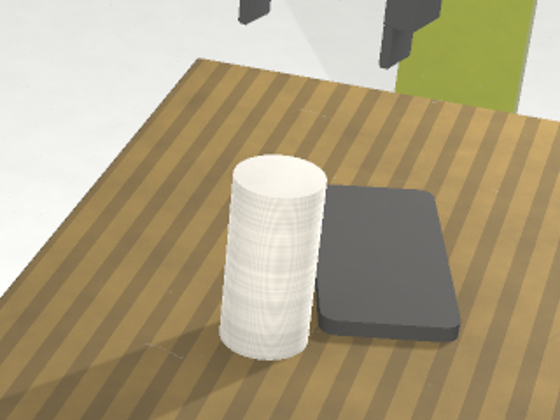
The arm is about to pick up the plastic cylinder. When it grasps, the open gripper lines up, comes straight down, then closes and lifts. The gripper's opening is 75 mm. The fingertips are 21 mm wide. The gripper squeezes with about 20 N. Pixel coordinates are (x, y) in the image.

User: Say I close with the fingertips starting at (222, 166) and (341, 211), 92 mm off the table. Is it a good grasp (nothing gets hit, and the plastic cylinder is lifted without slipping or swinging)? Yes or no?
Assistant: Yes
